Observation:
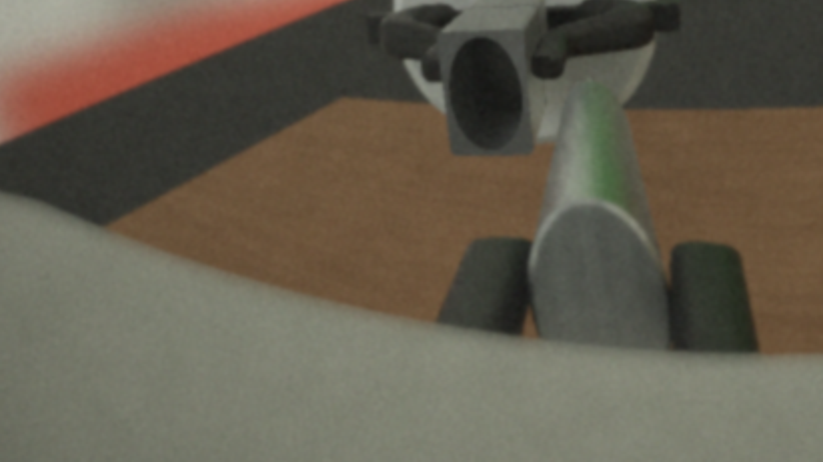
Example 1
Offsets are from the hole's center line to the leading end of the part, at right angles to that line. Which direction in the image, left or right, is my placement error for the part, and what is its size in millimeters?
Right, 22.7 mm
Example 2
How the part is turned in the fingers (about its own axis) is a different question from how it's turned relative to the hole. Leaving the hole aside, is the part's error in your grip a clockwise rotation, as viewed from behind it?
No
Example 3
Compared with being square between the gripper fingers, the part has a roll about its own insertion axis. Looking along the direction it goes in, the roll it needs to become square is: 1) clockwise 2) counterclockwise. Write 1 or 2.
1
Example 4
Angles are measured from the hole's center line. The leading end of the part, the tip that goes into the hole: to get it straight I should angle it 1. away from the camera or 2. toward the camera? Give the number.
2
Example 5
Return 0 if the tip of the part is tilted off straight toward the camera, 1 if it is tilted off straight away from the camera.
1
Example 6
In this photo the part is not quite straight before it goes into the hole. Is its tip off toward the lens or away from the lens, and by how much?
Away from the lens, 8°
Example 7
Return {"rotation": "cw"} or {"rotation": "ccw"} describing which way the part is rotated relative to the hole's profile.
{"rotation": "ccw"}
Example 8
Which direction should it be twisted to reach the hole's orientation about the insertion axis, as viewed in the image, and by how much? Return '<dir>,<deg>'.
clockwise,5
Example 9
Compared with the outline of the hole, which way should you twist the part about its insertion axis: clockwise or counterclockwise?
Twist it clockwise.
